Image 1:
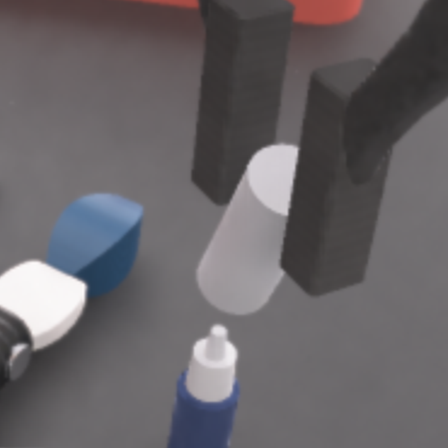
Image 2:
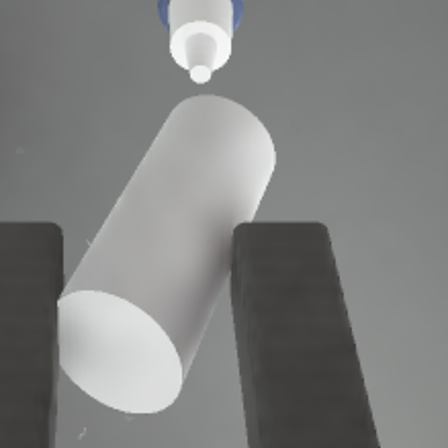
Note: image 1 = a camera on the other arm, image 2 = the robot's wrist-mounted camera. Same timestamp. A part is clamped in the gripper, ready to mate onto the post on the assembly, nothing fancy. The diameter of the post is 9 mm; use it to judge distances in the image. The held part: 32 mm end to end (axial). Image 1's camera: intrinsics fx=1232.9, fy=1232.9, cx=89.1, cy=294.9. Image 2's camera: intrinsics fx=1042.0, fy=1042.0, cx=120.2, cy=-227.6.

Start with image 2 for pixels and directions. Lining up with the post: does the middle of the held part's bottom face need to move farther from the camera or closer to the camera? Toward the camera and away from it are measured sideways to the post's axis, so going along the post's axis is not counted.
Closer
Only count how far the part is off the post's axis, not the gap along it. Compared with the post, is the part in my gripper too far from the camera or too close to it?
It's too far from the camera.
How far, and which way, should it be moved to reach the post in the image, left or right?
2 mm left
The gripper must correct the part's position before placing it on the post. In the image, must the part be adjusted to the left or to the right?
To the left
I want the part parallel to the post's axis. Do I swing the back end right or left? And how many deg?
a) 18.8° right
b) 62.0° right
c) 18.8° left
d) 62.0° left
a
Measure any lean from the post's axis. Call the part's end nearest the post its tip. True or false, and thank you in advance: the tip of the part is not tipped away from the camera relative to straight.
False
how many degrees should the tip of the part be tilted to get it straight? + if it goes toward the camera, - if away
+2.9°
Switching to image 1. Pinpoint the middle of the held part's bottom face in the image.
x=233, y=281
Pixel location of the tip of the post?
x=219, y=330
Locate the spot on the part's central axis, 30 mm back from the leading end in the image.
x=285, y=188
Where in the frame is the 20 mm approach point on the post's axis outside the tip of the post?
x=234, y=247
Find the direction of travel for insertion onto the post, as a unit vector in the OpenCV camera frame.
[-0.06, 0.74, 0.67]
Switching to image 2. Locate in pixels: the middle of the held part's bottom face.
x=220, y=143
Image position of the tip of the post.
x=200, y=74
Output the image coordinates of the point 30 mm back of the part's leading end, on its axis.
x=123, y=333
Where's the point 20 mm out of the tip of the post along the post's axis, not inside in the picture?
x=200, y=188
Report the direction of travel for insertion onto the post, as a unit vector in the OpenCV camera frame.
[0.07, -0.36, 0.93]
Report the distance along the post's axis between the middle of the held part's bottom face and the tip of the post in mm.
9 mm
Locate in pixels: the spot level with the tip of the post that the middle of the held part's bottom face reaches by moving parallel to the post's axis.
x=219, y=96
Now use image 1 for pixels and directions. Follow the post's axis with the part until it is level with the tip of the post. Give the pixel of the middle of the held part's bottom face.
x=227, y=317
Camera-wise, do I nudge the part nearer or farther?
nearer
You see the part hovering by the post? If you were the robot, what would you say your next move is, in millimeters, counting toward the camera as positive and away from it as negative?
+4 mm
